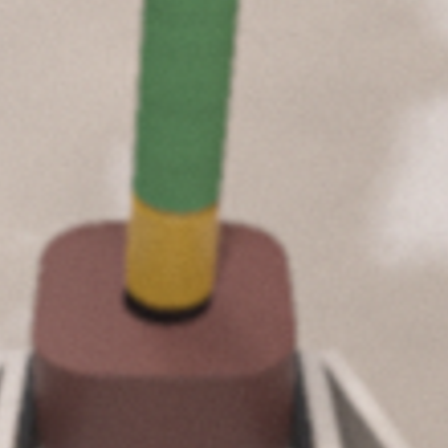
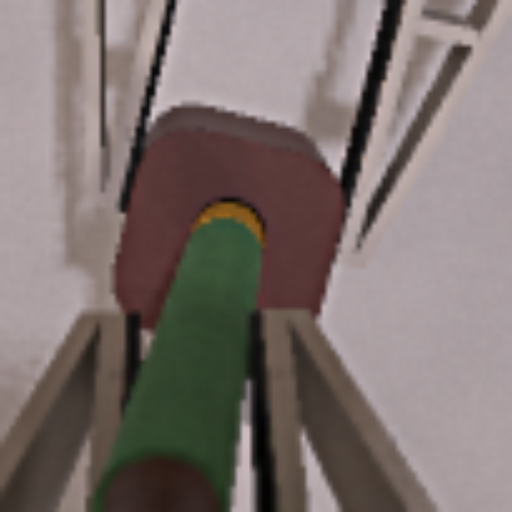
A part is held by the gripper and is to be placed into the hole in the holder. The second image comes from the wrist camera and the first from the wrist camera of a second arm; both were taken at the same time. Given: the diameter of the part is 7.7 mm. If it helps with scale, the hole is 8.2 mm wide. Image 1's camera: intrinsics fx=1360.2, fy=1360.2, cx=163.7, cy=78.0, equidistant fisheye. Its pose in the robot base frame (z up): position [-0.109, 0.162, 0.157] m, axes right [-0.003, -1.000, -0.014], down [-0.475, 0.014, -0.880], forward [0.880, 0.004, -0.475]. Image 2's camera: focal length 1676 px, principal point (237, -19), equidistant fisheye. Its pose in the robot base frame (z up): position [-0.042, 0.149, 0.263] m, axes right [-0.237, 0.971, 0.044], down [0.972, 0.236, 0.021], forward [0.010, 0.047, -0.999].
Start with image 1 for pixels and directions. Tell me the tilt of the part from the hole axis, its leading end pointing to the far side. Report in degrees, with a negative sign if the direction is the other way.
-1

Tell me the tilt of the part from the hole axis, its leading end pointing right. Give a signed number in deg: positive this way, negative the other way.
-4

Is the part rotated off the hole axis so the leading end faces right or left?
left
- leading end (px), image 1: (168, 289)
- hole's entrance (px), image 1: (167, 298)
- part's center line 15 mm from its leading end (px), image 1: (180, 143)
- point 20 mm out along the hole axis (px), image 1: (167, 102)
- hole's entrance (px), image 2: (228, 235)
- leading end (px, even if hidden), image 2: (227, 237)
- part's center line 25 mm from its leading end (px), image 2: (216, 282)
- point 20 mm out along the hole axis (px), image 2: (233, 271)
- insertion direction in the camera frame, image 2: [-0.03, -0.02, 1.00]
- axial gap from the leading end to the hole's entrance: 1.0 mm
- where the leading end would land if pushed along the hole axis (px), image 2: (227, 235)
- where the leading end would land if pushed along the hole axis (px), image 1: (168, 298)
